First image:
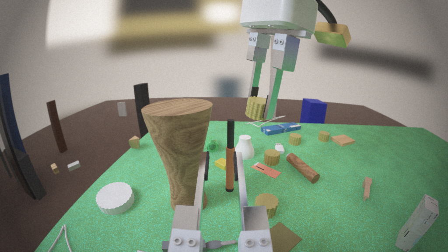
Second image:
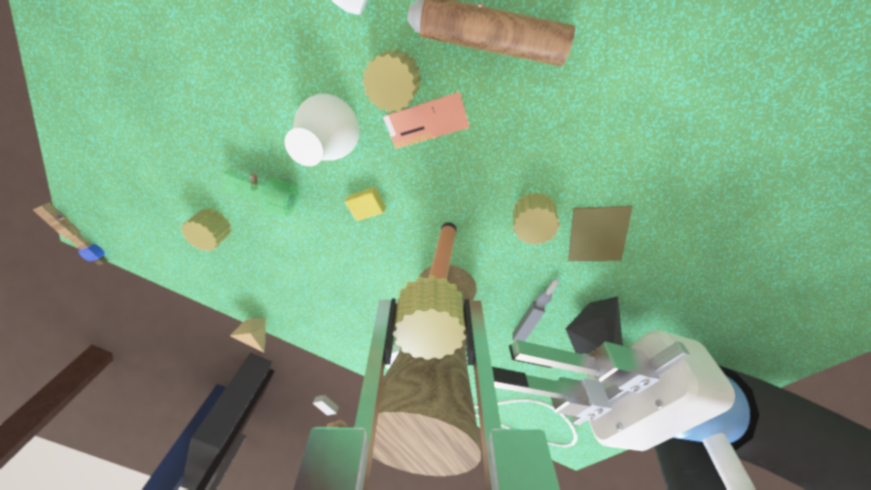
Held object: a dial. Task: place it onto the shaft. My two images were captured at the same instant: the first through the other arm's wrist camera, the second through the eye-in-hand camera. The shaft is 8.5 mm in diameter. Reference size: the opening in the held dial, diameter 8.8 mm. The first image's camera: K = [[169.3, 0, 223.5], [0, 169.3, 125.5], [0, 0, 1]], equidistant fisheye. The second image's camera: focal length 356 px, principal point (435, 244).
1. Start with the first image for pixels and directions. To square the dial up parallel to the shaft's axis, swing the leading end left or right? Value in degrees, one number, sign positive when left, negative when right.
-8

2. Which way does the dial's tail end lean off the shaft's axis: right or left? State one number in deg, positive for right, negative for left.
8

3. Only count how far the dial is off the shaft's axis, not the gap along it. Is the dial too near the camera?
No

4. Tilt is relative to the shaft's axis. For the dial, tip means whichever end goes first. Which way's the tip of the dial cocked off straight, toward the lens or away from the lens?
Away

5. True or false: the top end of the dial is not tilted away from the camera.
True
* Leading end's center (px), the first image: (256, 115)
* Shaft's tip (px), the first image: (230, 120)
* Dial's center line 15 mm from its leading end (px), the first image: (259, 104)
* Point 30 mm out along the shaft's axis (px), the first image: (231, 94)
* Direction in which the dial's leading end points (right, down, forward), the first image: [-0.12, 0.88, 0.46]
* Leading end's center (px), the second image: (430, 301)
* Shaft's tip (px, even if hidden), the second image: (422, 343)
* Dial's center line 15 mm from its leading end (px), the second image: (429, 326)
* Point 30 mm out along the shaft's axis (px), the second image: (410, 398)
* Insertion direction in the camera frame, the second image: [0.16, -0.59, 0.79]
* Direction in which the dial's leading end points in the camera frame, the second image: [0.00, -0.55, 0.83]
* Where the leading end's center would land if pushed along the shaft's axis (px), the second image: (431, 297)
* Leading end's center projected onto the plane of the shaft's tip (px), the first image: (256, 117)

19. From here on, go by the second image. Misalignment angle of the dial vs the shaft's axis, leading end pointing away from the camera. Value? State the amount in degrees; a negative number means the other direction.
5
